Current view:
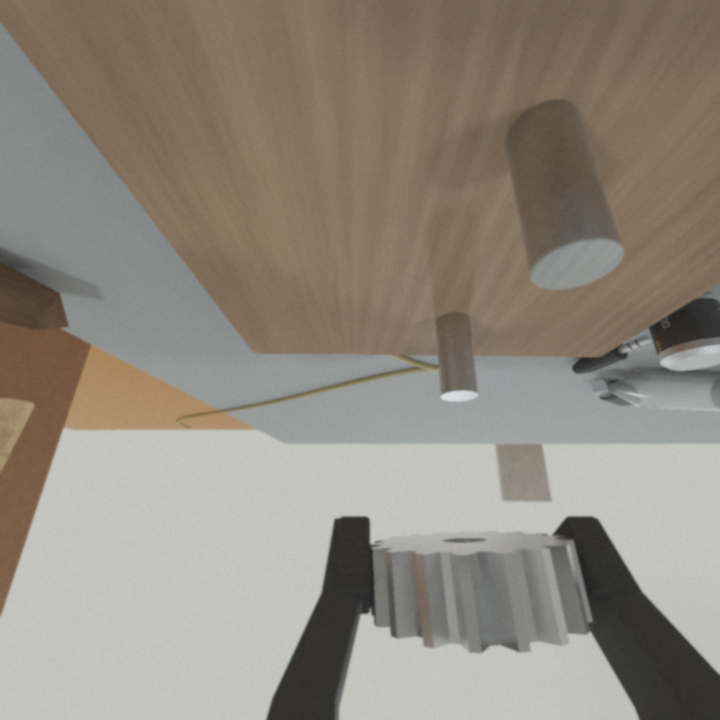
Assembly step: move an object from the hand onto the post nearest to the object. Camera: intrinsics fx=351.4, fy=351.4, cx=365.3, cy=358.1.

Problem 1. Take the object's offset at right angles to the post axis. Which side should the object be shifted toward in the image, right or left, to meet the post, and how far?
Right, 2.2 mm

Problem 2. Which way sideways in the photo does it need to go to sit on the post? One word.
right

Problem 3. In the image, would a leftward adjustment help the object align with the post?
No

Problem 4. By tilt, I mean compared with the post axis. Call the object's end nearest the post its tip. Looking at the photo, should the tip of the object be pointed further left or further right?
It should be pointed further right.
